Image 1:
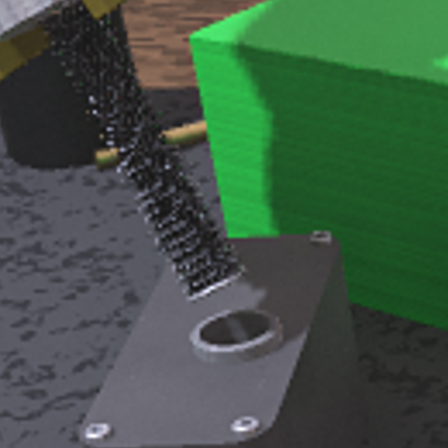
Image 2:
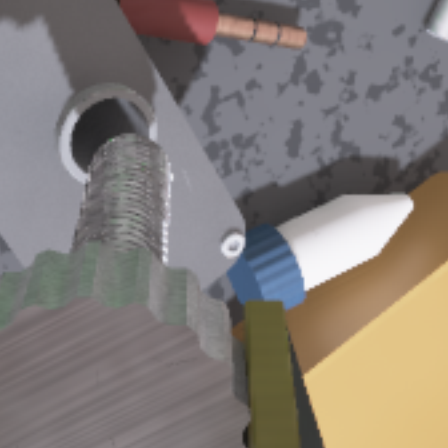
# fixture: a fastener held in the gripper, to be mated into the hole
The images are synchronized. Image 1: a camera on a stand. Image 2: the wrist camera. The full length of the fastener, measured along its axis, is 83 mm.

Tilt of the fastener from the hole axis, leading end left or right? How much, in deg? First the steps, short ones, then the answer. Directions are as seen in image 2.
Leading end at x=131, y=170
50 mm back along its center line: x=112, y=301
If it were straight, that would be at x=255, y=285
The difference has a component of 133.2 px left
At about 6.16 px/mm, that's 133.2 / 6.16 = 21.6 mm
Its rear end leans asin(21.6 / 50) = 26° that way, so its leading end points right
Answer: Right, 26 degrees

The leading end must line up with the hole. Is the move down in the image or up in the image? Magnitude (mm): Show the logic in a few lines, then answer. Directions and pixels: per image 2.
Leading end at x=131, y=170, hole at x=110, y=138
Gap along the axis ≈ 11.8 mm
Pushed straight in, it lands at x=108, y=150
Its miss has a component of 11.4 px down in the image
Scale that way ≈ 4.64 px/mm
Offset = 11.4 / 4.64 = 2.5 mm
Answer: Up, 2.5 mm

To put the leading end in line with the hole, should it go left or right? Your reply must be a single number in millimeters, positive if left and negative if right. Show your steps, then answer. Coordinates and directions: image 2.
Leading end at x=131, y=170, hole at x=110, y=138
Gap along the axis ≈ 11.8 mm
Pushed straight in, it lands at x=108, y=150
Its miss has a component of 1.8 px left
Scale that way ≈ 4.69 px/mm
Offset = 1.8 / 4.69 = 0.4 mm
Answer: -0.4
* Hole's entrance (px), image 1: x=235, y=328
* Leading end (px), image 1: x=218, y=287
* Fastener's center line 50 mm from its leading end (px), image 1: x=109, y=86
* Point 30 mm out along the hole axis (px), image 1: x=211, y=209
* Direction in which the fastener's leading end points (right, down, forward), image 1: [0.45, 0.85, 0.29]
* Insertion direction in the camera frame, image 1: [0.11, 0.81, 0.58]
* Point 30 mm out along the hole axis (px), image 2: x=171, y=193
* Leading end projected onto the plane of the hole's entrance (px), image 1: x=227, y=332

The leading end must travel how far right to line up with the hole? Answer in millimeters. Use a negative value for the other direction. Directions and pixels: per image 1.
2.0

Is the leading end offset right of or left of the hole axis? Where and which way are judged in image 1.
Left
